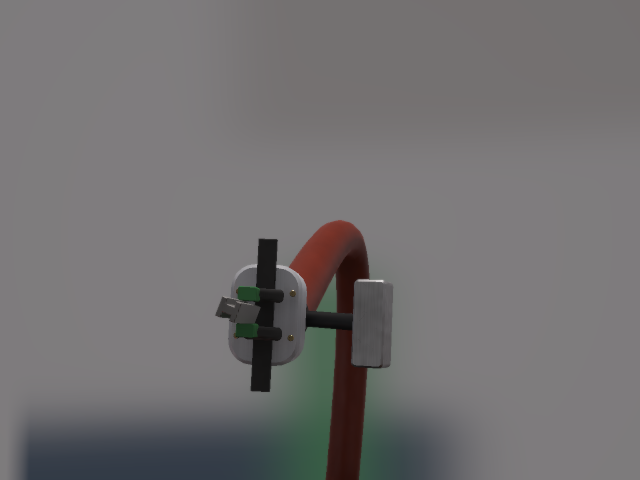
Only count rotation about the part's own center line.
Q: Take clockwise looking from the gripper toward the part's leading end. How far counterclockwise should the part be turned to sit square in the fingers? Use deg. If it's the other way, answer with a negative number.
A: -18.0

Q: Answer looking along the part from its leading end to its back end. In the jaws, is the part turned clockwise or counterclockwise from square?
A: Clockwise

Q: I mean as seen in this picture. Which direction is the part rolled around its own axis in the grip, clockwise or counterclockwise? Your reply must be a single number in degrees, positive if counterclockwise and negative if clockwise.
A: -18.0

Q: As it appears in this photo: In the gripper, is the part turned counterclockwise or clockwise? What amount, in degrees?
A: Clockwise, 18.0°
